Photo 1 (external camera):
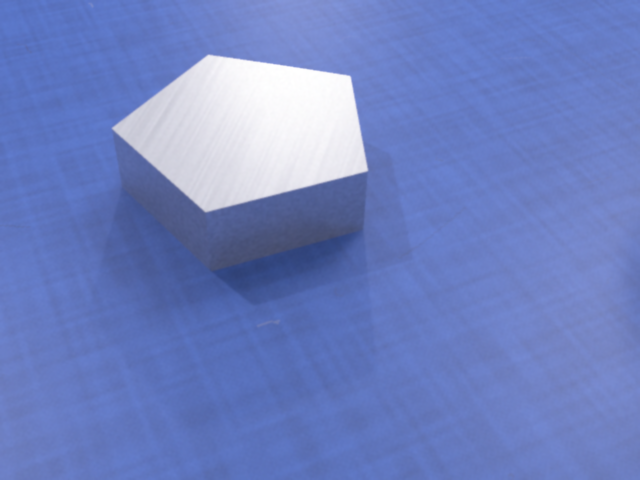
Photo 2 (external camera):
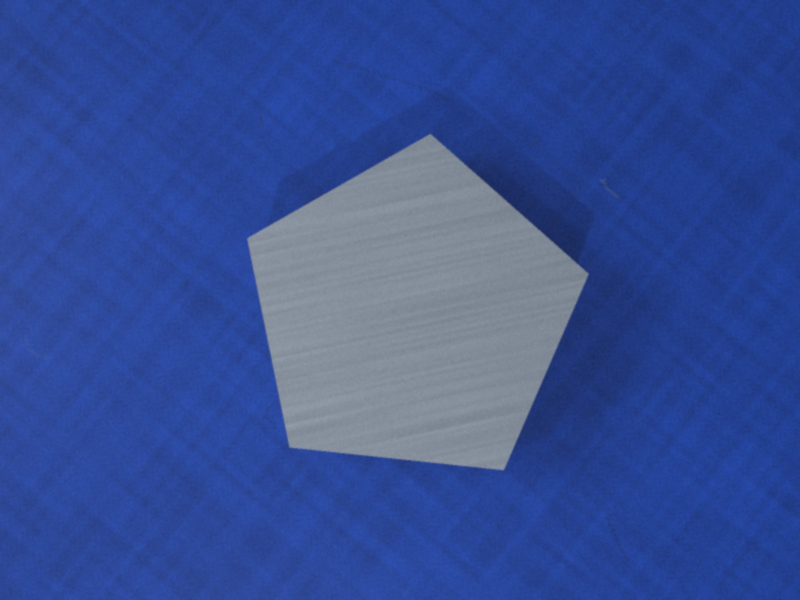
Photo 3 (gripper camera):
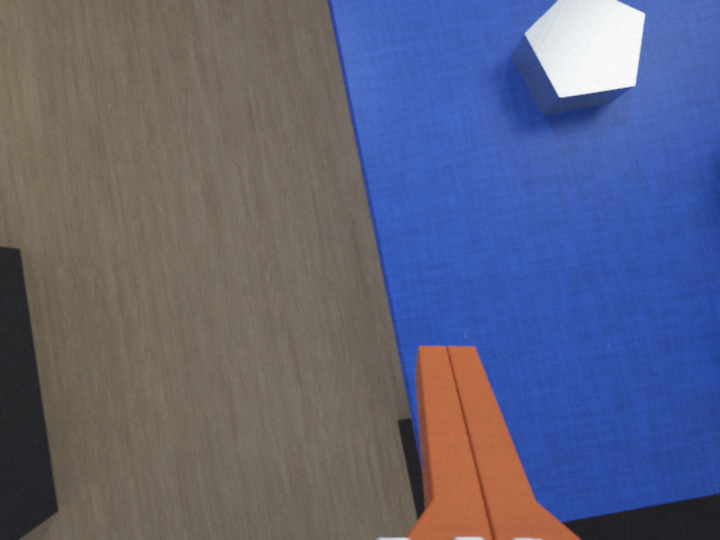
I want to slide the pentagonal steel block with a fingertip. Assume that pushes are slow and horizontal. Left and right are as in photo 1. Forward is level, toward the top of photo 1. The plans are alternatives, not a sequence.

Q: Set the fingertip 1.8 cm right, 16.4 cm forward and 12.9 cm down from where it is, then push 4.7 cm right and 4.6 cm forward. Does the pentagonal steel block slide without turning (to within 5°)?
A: Yes.

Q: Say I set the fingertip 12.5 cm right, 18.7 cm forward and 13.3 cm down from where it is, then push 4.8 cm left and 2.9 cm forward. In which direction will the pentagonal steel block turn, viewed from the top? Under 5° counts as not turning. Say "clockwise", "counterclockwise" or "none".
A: none

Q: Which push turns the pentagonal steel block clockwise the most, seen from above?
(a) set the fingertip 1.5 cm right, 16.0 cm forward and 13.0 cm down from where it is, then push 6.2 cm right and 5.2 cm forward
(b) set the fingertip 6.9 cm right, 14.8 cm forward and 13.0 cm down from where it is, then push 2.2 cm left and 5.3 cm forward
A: (b)
